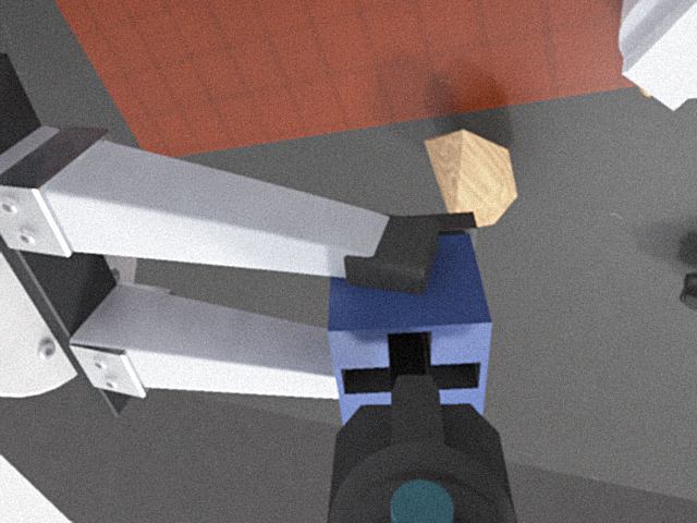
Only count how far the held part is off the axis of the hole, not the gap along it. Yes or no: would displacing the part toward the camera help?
No
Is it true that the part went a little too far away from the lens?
No
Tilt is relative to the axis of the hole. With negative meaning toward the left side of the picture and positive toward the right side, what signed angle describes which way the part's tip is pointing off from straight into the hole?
+2.1°
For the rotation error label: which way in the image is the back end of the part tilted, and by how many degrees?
Left, 2.1°
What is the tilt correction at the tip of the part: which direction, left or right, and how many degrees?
Left, 2.1°
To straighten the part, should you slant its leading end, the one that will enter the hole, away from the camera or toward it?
toward
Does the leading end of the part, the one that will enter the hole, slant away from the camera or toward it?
away
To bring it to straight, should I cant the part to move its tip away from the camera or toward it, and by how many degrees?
Tip toward the camera, 7.6°
